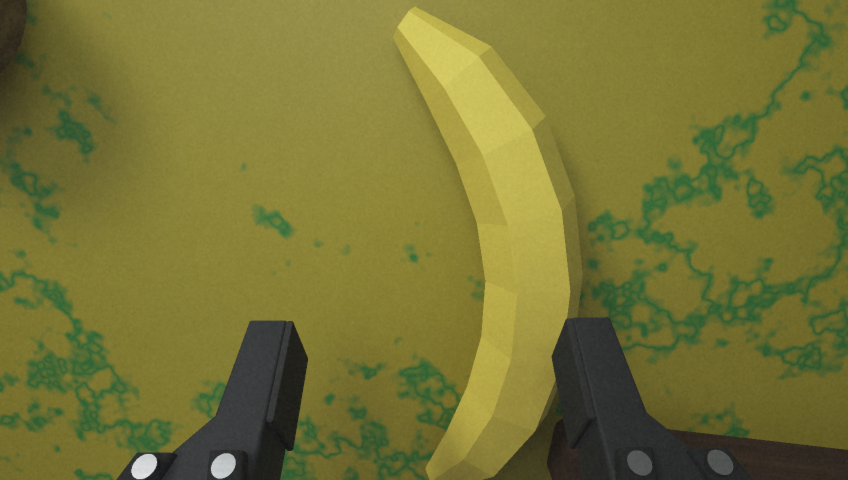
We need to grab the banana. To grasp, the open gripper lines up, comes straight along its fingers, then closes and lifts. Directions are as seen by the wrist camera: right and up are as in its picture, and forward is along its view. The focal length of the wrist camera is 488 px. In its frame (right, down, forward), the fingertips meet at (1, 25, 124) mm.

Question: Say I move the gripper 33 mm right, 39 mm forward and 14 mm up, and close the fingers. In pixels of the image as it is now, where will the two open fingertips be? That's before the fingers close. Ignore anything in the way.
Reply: (428, 273) and (623, 271)

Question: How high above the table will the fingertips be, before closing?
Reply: 9 mm

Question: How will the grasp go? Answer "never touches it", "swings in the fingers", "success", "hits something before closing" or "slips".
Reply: success

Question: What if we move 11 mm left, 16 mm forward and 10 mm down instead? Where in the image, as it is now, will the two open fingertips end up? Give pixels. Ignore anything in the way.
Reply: (278, 363) and (505, 361)

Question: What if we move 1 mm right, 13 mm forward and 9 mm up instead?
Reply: (317, 299) and (549, 297)

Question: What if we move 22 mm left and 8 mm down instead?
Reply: (216, 370) and (472, 368)

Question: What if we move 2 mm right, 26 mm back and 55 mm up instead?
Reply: (277, 91) and (603, 86)

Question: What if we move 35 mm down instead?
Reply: (301, 477) and (557, 476)

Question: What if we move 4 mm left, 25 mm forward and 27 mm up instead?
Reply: (309, 234) and (523, 232)
